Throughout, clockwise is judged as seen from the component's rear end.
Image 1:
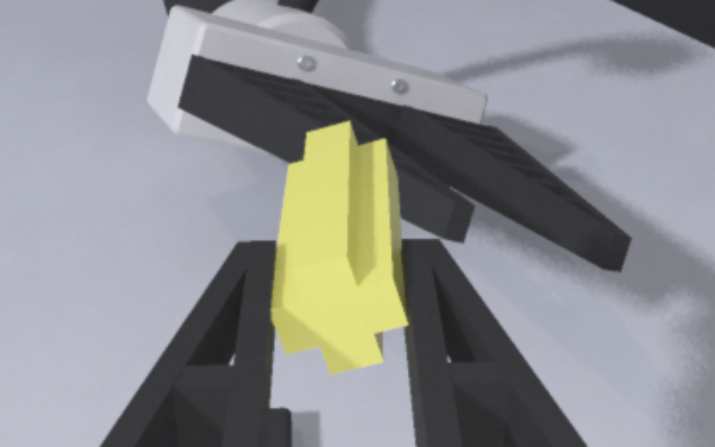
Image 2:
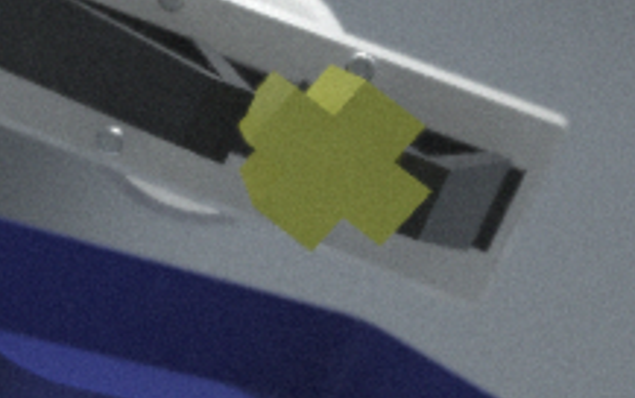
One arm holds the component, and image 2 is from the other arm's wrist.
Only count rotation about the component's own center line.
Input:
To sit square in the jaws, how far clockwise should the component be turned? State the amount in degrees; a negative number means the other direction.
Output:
17
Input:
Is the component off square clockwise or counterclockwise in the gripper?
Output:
counterclockwise
